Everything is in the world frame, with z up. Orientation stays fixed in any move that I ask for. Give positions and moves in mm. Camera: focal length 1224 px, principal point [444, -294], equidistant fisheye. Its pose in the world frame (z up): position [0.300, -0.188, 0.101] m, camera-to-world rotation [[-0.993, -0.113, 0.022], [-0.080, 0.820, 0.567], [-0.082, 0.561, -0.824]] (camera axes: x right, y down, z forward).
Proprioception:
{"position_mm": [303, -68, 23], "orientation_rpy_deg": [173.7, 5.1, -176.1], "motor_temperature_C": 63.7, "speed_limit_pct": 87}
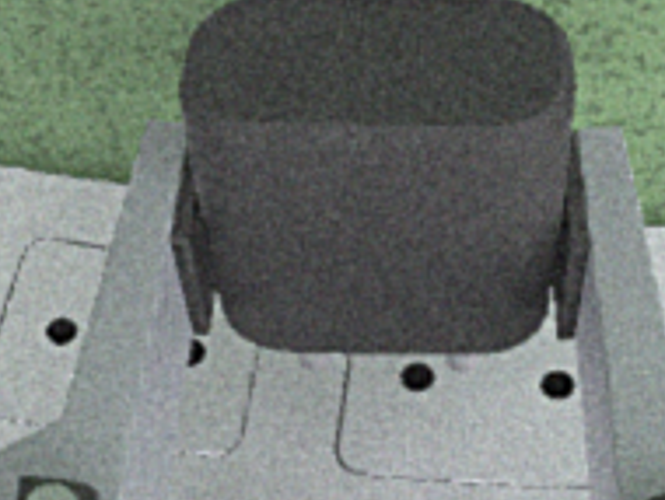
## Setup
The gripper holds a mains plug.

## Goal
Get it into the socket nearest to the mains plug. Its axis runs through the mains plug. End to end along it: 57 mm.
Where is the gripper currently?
[303, -68, 23]

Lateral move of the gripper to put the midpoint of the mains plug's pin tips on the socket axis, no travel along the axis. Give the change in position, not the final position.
[-13, -1, -2]

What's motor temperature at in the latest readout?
63.7 C
